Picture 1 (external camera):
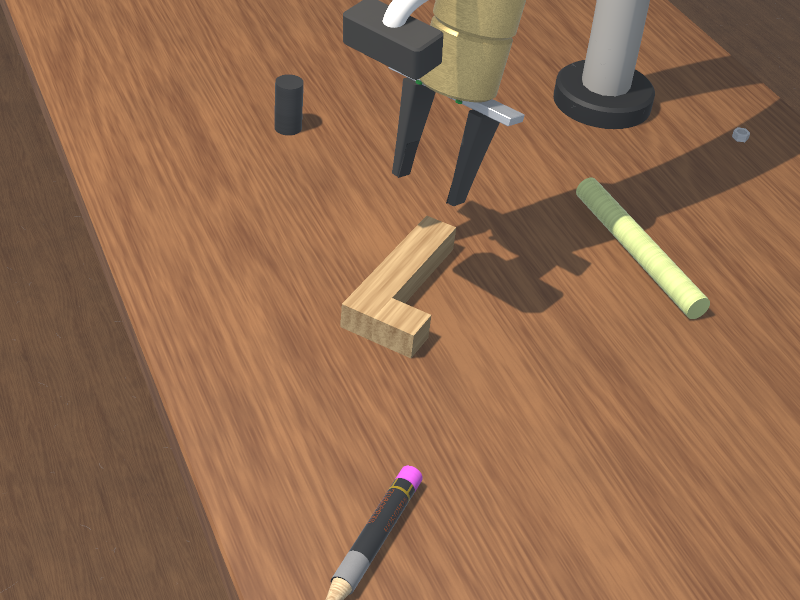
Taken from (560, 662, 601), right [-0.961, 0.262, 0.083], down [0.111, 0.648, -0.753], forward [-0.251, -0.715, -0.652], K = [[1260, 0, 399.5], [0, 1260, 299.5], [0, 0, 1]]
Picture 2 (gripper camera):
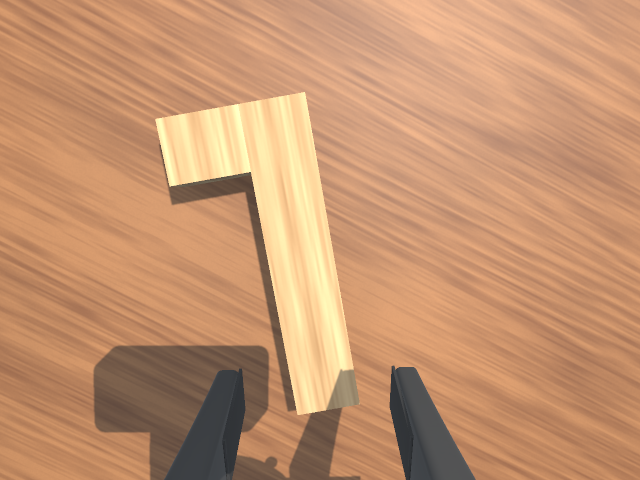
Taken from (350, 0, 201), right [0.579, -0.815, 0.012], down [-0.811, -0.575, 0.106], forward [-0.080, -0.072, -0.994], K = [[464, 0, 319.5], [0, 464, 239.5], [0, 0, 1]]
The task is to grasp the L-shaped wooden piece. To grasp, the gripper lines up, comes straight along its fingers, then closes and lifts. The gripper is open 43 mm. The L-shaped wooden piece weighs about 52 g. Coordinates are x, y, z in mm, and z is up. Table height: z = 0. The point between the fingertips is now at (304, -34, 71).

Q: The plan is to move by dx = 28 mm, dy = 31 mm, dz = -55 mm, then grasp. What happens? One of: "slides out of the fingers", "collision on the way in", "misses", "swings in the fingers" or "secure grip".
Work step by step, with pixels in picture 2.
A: Open fingertips: (239, 233) and (346, 232)
Their height above the table: 16 mm
Way in: clear.
The fingers overlap it by 8 mm from their tips.
Width at the pads: 27 mm
Once gripped, the pads press on it about 5° from head-on.
Weight: about 52 g
Center of mass: (283, 234)
The pads can hold that.
Answer: secure grip
